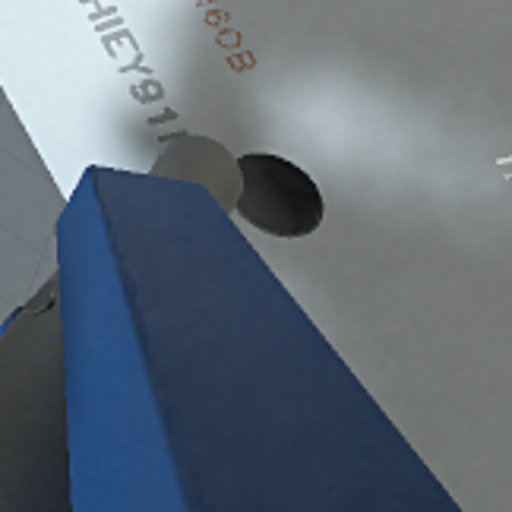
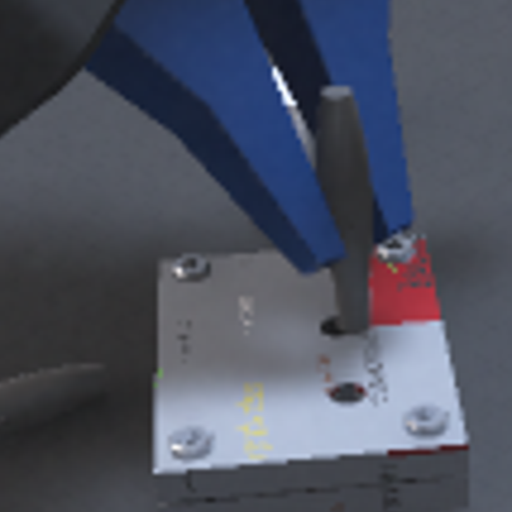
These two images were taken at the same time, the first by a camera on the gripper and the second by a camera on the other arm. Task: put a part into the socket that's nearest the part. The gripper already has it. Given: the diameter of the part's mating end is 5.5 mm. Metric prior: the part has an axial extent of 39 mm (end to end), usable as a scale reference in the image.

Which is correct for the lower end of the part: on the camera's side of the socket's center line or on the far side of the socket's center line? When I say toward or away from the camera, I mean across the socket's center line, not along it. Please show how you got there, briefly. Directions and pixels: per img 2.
Img 2: leading end at [354, 326], socket at [339, 326]
Img 1: leading end at [204, 167], socket at [273, 195]
Let g be the gap along the axis, d the offset away from img 2's camera, and s the offset to the right in img 2
s ≈ 2.5 mm
In img 2 it looks -0.3 mm out along the axis: 0.86 g + 0.51 d = -0.3
In img 1 it looks -4.5 mm across the axis (right is positive): 0.73 d - 0.68 s = -4.5
Solving: g = 1.9 mm, d = -3.8 mm
So: camera's side
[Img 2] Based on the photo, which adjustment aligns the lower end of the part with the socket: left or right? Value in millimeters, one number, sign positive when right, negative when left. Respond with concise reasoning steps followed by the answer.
Leading end at [354, 326], socket at [339, 326]
Gap along the axis ≈ 1.9 mm
Pushed straight in, it lands at [355, 337]
Its miss has a component of 15.5 px right
Scale that way ≈ 6.25 px/mm
Offset = 15.5 / 6.25 = 2.5 mm
So: -2.5
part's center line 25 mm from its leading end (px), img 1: [38, 446]
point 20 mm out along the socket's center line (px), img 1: [170, 411]
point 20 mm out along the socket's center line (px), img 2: [329, 213]
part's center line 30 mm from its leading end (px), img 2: [341, 151]
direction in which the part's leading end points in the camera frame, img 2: [0.06, 0.78, 0.62]
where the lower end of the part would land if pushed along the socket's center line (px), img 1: [213, 152]
